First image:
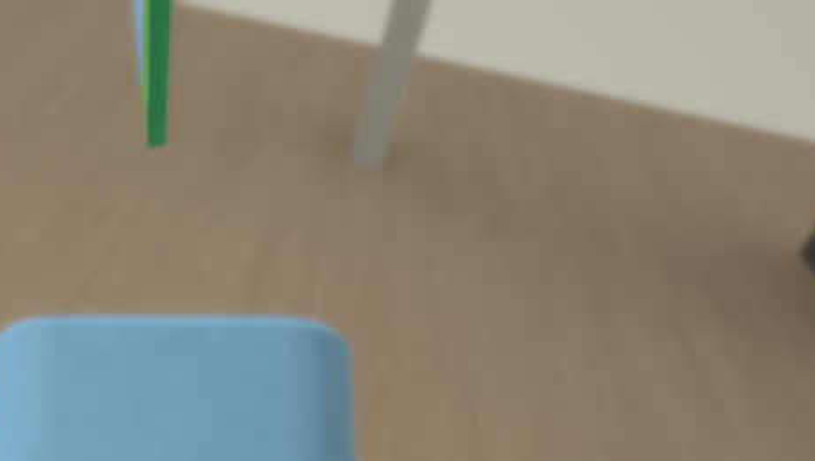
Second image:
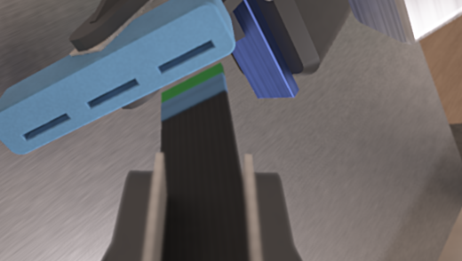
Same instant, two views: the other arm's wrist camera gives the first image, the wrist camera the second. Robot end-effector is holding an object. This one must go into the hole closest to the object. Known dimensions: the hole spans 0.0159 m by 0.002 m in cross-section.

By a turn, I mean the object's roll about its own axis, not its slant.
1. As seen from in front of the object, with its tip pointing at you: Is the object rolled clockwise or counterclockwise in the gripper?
Clockwise
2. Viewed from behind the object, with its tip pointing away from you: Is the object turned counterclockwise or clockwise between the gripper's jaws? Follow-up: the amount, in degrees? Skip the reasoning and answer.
Counterclockwise, 30°
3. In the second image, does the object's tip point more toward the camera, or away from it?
Away
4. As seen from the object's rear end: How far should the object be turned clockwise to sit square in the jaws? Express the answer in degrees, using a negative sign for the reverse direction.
30
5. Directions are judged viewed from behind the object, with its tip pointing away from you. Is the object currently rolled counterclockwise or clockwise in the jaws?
Counterclockwise
